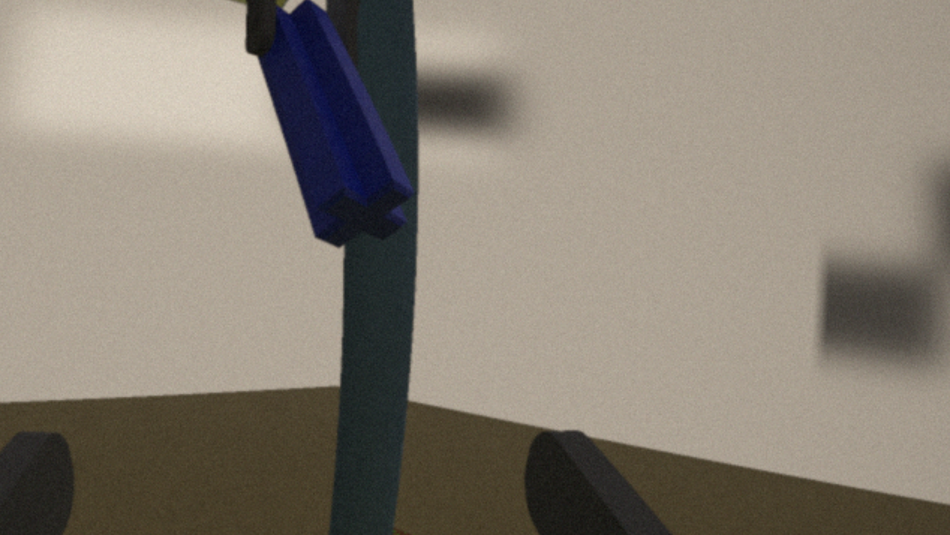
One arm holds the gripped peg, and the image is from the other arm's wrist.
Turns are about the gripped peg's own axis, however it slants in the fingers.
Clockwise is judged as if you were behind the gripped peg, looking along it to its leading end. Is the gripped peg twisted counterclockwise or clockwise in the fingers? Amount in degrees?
counterclockwise, 16°

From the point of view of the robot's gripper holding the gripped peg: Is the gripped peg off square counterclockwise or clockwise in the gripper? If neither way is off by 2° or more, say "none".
counterclockwise
